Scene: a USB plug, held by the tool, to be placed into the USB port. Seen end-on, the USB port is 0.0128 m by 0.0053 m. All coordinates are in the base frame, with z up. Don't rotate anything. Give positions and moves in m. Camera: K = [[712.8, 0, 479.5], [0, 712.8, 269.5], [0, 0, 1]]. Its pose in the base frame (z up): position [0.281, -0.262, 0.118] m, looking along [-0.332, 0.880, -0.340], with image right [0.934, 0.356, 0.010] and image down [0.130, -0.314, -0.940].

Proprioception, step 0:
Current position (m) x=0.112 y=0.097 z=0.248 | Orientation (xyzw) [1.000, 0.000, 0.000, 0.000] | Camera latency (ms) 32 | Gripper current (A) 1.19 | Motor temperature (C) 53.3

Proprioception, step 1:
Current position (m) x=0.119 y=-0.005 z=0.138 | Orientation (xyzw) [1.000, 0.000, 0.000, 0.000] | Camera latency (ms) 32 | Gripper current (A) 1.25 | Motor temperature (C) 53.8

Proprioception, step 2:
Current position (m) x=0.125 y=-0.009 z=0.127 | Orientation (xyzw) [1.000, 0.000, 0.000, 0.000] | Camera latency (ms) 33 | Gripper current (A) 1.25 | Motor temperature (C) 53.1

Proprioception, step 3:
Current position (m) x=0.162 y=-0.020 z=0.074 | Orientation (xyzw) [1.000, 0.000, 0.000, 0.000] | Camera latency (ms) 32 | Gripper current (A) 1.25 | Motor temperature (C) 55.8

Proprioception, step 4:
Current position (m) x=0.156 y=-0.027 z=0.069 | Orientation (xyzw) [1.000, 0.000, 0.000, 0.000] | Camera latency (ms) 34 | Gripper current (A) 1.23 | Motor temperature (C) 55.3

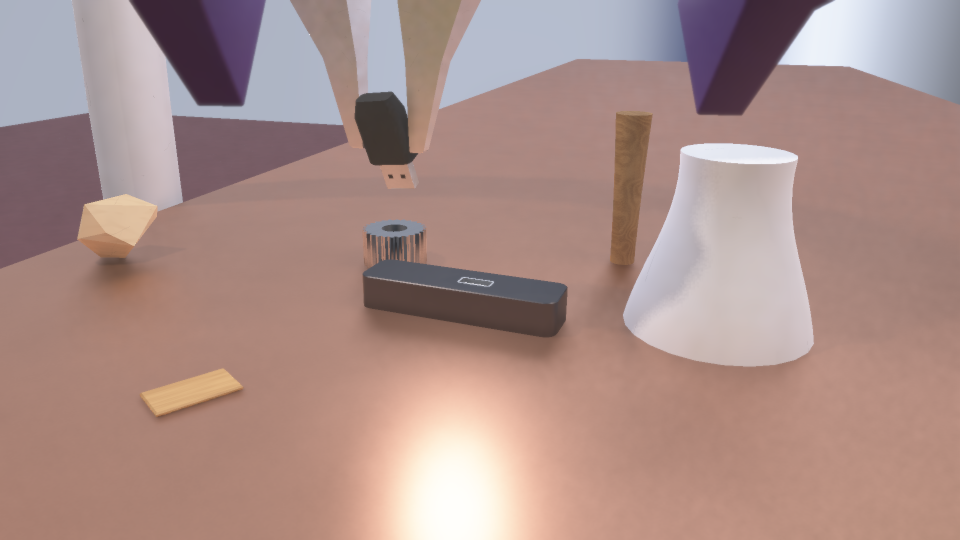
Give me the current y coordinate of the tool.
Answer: -0.027 m

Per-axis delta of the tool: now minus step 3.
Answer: x=-0.006 y=-0.007 z=-0.005
